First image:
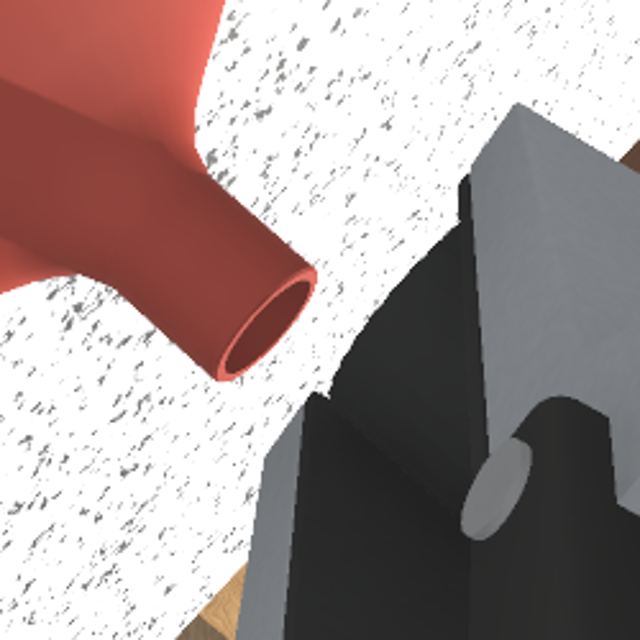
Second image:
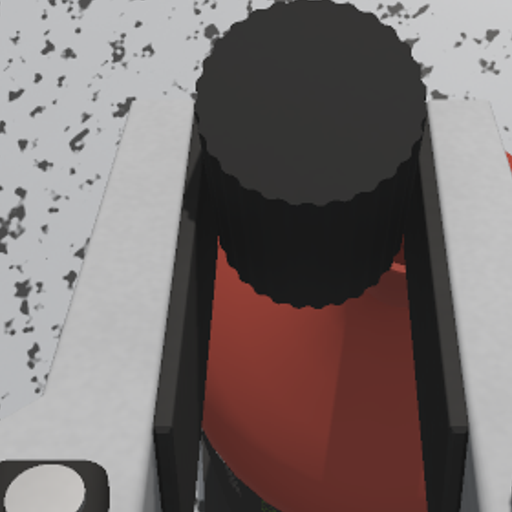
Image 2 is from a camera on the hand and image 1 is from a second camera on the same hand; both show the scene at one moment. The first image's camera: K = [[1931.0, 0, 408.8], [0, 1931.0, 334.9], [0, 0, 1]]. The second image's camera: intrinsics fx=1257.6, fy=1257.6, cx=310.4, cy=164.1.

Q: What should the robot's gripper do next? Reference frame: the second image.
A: Move the grasped cap 9.8 mm to the right and 3.8 mm further from the camera. Then push it straight on.
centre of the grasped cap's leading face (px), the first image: (419, 304)
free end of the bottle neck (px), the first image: (268, 327)
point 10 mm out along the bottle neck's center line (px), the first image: (371, 419)
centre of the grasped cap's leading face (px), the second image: (310, 218)
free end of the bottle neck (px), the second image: (410, 225)
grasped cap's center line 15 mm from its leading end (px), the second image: (310, 153)
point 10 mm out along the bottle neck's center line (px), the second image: (418, 187)
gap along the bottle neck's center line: 8.6 mm
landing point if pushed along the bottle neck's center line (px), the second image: (310, 250)
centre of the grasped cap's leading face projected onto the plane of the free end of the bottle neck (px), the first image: (325, 222)
